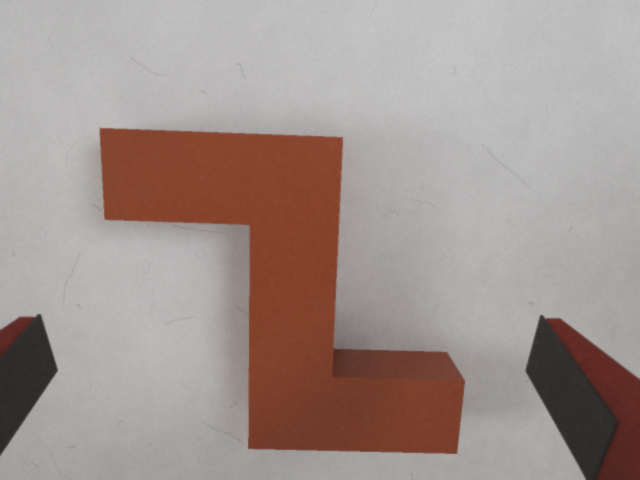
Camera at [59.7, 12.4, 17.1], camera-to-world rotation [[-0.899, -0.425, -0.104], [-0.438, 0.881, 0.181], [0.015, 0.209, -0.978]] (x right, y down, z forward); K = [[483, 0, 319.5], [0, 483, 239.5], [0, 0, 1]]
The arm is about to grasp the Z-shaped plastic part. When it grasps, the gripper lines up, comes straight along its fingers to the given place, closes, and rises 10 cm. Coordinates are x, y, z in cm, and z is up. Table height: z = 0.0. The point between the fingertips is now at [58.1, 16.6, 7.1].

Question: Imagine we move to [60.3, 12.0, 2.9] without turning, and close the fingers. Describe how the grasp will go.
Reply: The fingers miss it, and close on air.
